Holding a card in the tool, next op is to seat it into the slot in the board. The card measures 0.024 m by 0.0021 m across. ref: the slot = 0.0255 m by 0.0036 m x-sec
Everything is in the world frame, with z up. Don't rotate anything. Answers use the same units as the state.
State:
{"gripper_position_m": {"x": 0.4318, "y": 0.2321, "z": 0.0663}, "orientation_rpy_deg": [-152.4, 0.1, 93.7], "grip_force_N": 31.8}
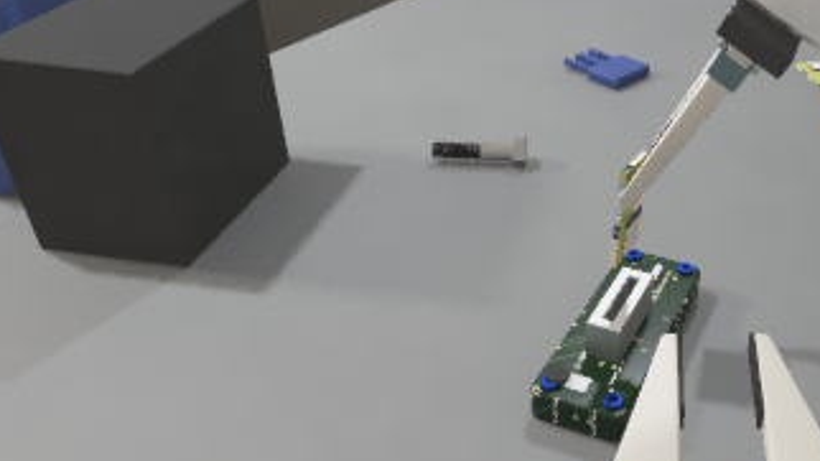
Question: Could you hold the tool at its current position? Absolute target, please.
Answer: {"x": 0.4318, "y": 0.2321, "z": 0.0663}
